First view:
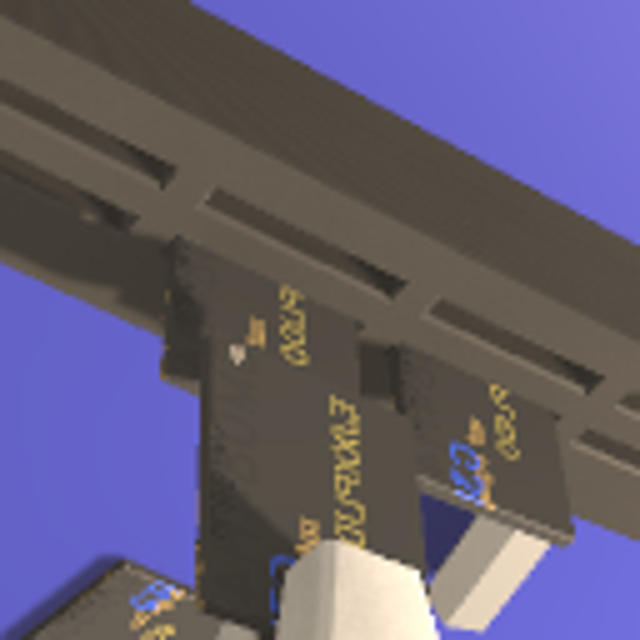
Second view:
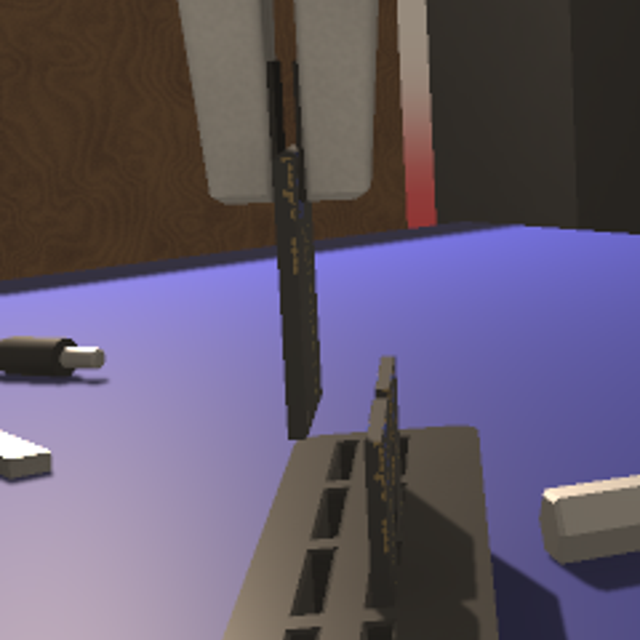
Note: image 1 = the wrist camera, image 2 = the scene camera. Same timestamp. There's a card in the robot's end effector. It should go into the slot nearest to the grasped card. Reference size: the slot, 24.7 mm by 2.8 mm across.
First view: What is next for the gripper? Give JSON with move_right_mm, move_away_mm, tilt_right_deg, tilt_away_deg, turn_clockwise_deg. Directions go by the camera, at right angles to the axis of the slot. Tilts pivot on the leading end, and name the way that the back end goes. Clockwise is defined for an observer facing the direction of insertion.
{"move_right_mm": 0.1, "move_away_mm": 0.1, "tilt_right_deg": 0, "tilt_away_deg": 0, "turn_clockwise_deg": 0}
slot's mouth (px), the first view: x=305, y=246
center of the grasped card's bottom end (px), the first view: x=309, y=380
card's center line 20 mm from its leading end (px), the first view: x=315, y=539
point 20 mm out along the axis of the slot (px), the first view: x=310, y=380
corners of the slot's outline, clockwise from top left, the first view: x=216, y=190, x=403, y=283, x=388, y=298, x=202, y=207
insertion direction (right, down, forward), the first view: [-0.03, -0.57, 0.82]
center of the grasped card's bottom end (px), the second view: x=306, y=417
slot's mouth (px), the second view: x=315, y=579
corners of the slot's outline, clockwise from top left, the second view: x=311, y=550, x=334, y=548, x=320, y=612, x=294, y=614
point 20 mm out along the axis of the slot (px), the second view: x=306, y=417
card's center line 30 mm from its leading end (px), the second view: x=291, y=167
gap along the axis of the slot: 20 mm
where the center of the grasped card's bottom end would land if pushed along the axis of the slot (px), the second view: x=315, y=579
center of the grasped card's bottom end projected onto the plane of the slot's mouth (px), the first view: x=304, y=245
